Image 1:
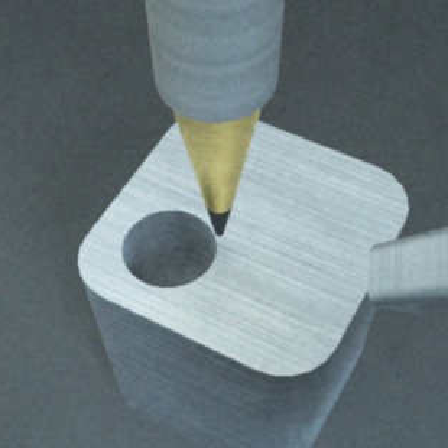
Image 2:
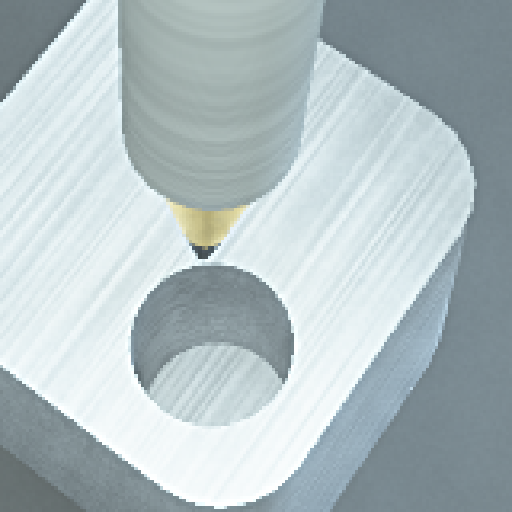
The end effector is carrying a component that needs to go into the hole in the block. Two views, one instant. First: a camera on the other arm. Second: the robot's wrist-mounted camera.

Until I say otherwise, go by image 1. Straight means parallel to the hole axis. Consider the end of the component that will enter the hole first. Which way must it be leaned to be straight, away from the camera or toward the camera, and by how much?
Toward the camera, 3°

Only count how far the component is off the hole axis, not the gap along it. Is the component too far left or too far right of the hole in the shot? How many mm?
Right, 10.0 mm

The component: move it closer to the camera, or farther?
Closer

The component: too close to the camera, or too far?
Too far
